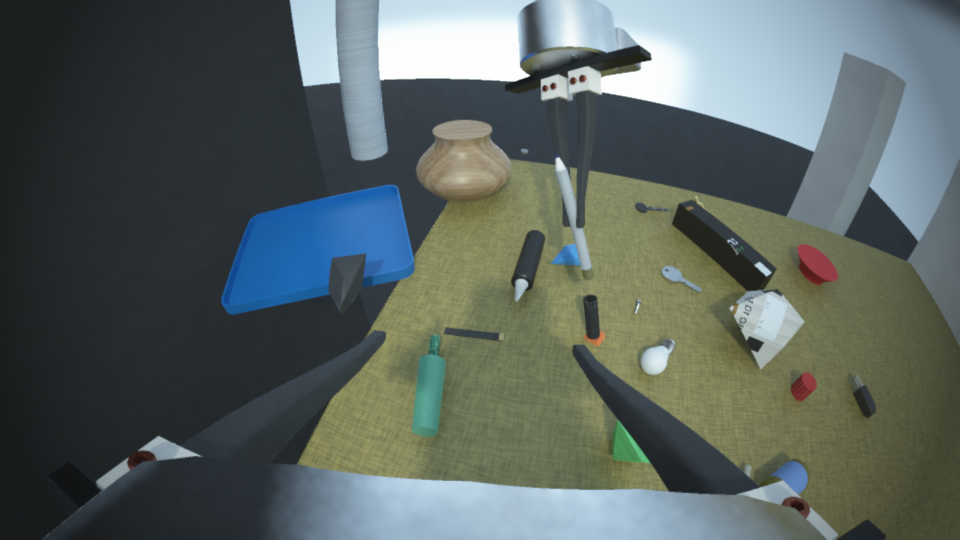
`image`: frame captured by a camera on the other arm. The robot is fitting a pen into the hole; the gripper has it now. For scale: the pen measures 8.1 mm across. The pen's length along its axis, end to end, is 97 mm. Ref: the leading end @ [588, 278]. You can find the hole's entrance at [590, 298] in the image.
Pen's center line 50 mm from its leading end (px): [574, 218]
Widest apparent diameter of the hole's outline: 11 px
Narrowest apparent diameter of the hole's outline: 7 px
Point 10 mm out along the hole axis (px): [589, 288]
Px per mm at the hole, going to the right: 1.3
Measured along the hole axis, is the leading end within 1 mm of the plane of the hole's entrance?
No
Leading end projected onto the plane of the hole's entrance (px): [590, 295]
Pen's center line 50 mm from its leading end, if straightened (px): [581, 218]
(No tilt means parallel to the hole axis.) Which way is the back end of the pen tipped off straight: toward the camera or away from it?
The back end is tipped away from the camera.
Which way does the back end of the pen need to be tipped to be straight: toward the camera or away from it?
The back end needs to be tipped toward the camera.
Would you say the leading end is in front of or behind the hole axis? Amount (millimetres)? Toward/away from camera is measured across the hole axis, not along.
Behind, 4.2 mm
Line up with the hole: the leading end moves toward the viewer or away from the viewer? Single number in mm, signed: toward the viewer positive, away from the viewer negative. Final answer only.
4.2
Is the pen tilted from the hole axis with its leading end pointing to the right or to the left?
Right
